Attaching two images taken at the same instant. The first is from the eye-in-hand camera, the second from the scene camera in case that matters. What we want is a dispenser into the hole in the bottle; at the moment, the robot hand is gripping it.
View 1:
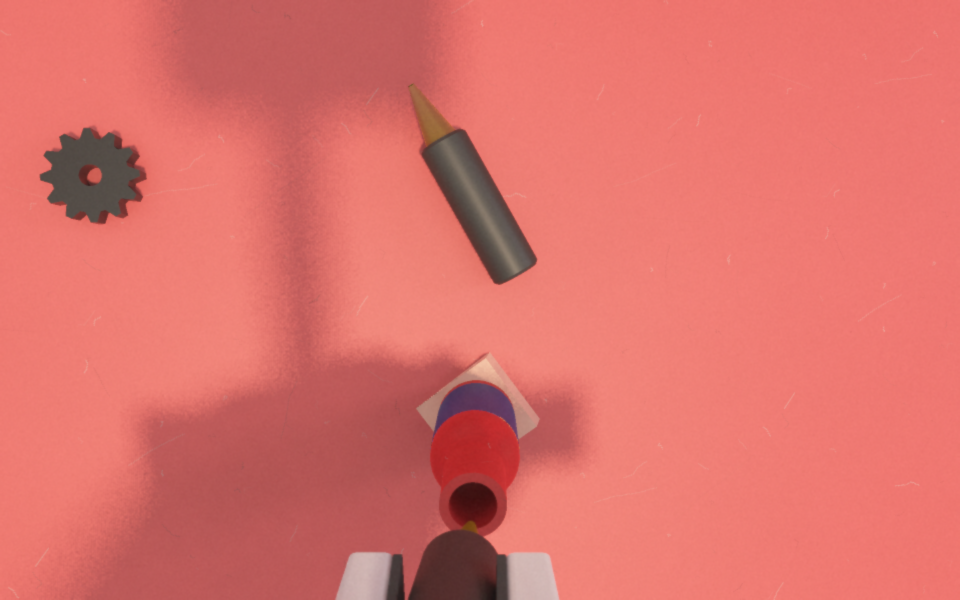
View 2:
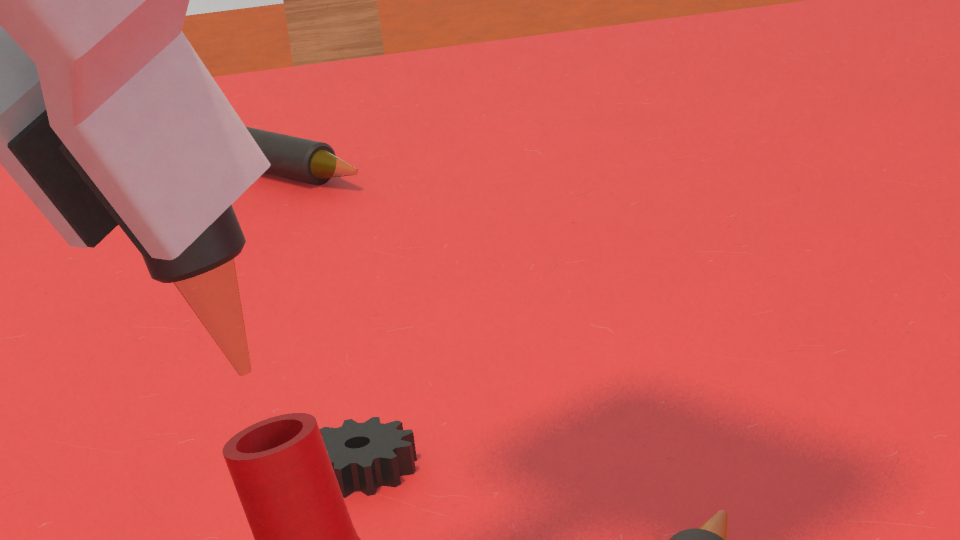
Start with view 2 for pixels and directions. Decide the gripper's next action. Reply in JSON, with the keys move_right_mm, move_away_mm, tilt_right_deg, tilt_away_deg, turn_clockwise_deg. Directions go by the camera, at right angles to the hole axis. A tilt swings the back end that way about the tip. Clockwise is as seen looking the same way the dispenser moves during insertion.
{"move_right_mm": 0.2, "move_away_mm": -0.3, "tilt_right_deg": 2, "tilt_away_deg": -4, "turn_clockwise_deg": 0}
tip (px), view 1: (470, 525)
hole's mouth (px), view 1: (473, 505)
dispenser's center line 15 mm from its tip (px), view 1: (462, 559)
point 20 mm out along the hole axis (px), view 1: (471, 546)
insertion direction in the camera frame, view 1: [0.00, -0.13, 0.99]
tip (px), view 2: (245, 373)
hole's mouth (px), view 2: (269, 436)
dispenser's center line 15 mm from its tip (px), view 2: (207, 279)
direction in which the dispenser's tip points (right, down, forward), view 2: [0.33, 0.91, 0.25]
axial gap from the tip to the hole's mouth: 1.04 cm
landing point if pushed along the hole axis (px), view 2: (268, 435)
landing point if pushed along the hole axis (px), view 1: (471, 505)
